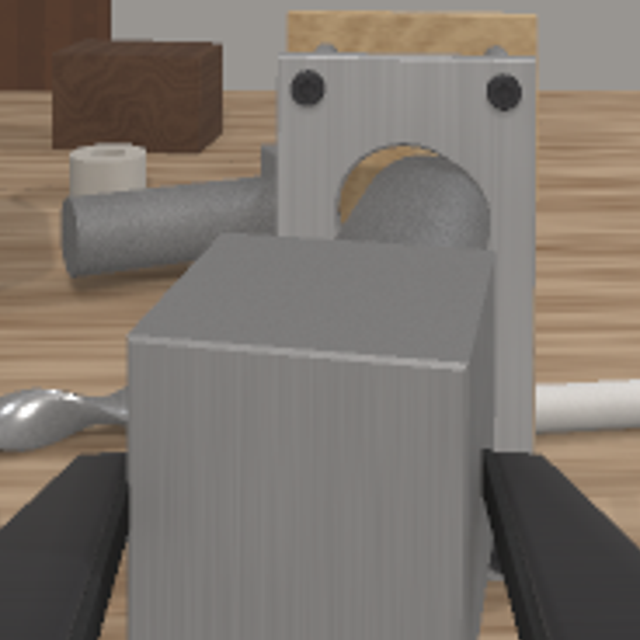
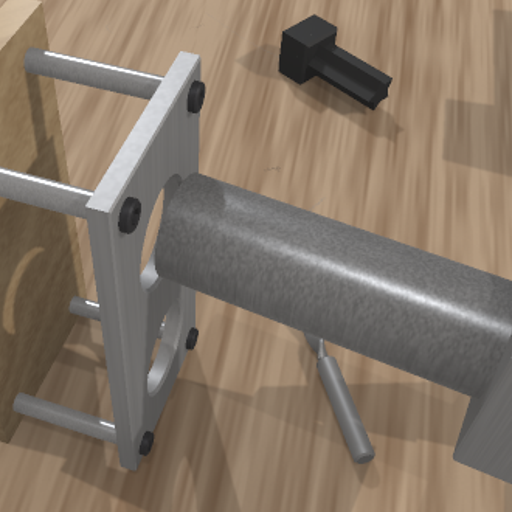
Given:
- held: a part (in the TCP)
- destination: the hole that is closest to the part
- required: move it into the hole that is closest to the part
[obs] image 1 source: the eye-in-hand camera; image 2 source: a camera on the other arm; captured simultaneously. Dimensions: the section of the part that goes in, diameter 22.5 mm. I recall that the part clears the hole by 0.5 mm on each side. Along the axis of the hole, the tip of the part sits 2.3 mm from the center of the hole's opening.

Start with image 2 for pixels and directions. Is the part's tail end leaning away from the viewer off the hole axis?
no
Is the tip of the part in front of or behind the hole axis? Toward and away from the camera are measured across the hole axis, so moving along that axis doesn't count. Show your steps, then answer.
Image 2: leading end at (179, 225), hole at (163, 234)
Image 1: leading end at (425, 219), hole at (404, 214)
Let g be the gap along the axis, d the offset away from image 2's camera, and s the offset downward in image 2
s ≈ -2.6 mm
In image 2 it looks 2.8 mm out along the axis: 0.97 g + 0.25 d = 2.8
In image 1 it looks 3.6 mm across the axis (right is positive): 0.74 d - 0.67 s = 3.6
Solving: g = 2.2 mm, d = 2.5 mm
Answer: behind
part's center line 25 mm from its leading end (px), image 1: (404, 267)
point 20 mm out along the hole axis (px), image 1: (400, 250)
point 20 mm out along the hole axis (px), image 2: (258, 259)
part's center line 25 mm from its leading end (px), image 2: (294, 267)
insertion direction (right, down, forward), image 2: [-0.94, -0.27, 0.20]
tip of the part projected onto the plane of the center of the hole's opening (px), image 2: (169, 222)
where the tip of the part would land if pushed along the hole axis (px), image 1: (425, 215)
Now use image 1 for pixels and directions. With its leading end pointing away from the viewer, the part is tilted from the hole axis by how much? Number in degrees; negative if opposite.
-1
